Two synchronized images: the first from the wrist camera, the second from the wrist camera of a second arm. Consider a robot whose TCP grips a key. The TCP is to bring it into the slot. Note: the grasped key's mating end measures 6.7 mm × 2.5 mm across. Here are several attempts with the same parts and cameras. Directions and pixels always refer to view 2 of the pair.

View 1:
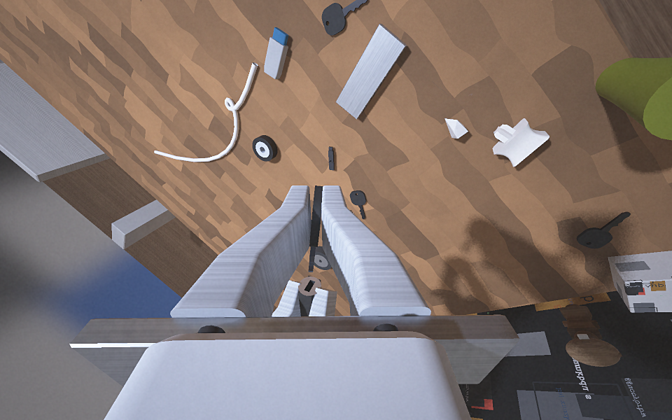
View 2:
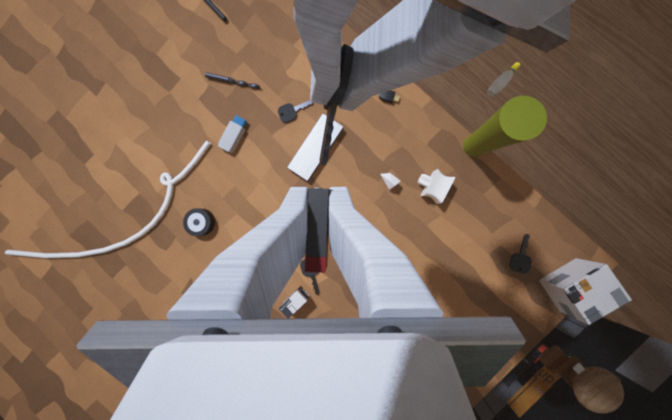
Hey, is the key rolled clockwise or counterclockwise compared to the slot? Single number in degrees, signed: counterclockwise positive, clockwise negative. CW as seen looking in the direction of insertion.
+23

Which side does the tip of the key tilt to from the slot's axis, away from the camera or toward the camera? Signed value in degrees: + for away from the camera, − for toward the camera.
+1

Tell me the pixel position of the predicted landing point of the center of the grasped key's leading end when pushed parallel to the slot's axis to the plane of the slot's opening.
(321, 190)

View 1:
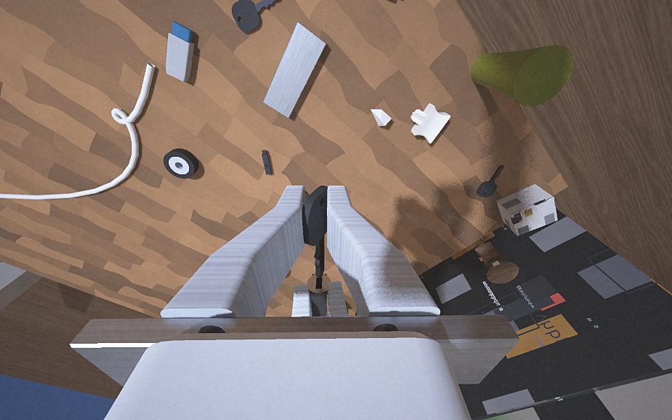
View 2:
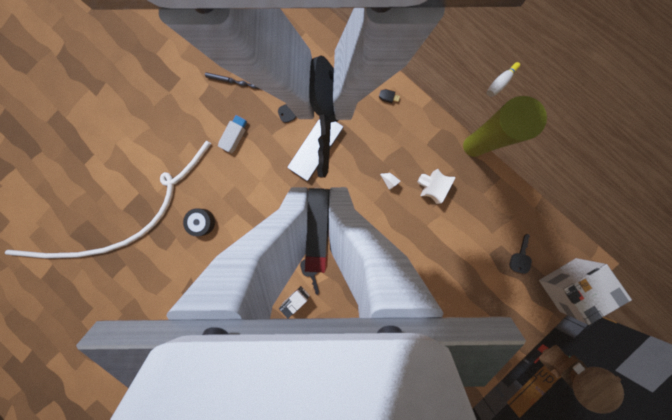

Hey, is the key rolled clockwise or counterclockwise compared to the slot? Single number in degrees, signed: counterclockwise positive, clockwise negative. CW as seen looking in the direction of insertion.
-25

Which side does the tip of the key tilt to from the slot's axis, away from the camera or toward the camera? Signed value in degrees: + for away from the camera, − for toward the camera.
-2

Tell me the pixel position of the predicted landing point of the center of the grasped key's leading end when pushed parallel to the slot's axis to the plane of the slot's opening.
(321, 190)

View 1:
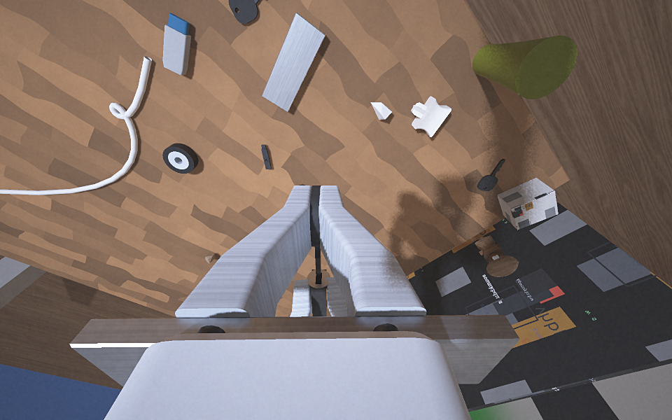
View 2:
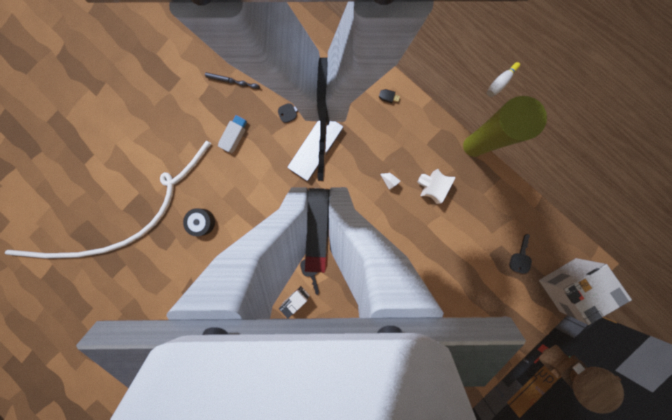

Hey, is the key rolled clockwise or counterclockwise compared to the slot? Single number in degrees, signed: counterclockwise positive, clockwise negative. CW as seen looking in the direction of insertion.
0

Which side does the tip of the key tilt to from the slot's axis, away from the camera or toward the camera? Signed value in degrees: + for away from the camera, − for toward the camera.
0

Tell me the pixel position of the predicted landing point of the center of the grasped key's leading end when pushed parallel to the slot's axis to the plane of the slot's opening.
(320, 190)

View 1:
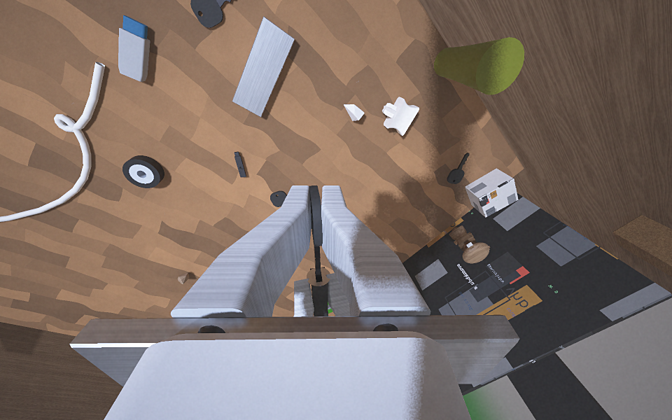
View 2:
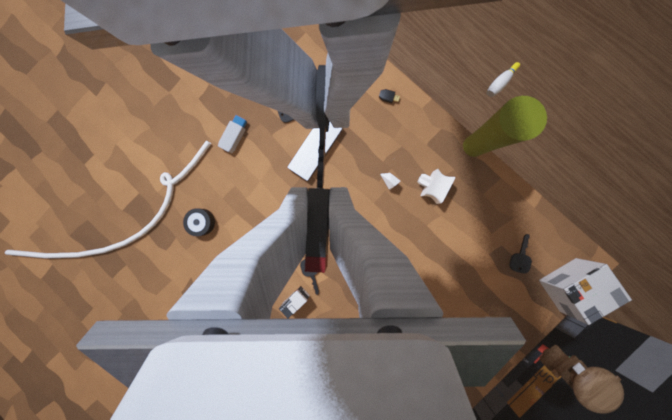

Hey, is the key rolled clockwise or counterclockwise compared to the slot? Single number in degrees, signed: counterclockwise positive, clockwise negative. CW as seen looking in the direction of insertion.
0

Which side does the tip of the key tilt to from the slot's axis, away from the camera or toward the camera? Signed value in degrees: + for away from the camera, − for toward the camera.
0

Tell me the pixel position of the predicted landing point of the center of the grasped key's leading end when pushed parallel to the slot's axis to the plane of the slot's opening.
(319, 190)
